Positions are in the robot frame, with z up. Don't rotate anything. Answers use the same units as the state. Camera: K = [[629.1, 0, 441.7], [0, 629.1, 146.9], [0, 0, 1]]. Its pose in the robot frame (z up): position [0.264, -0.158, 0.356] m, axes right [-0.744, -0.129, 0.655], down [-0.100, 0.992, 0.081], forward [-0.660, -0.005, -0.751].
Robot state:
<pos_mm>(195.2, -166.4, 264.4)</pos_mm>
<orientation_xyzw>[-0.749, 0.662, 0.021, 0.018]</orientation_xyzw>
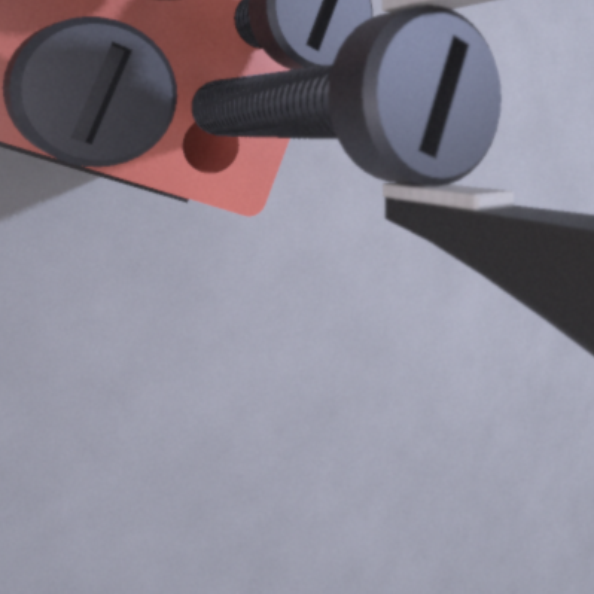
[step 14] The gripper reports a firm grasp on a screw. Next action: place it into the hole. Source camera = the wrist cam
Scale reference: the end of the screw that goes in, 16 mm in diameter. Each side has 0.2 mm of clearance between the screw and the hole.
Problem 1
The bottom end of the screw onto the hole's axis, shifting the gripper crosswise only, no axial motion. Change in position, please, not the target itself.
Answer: (-0.3, 10.7, 0.0)
